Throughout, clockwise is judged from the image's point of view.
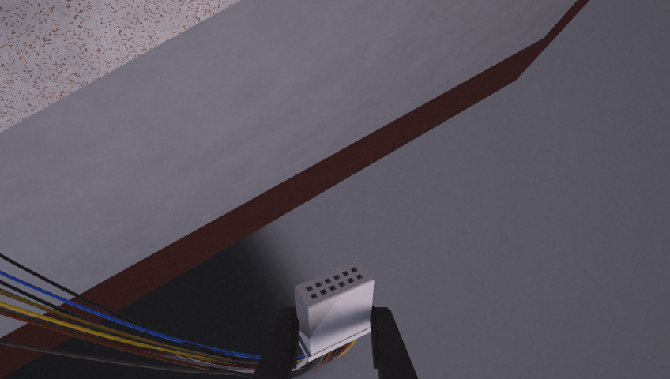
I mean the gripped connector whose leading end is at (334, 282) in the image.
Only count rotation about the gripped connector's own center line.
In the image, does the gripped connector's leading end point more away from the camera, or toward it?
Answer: toward
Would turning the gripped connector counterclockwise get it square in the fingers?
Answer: no
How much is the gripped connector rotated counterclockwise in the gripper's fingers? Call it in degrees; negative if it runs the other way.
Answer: +29
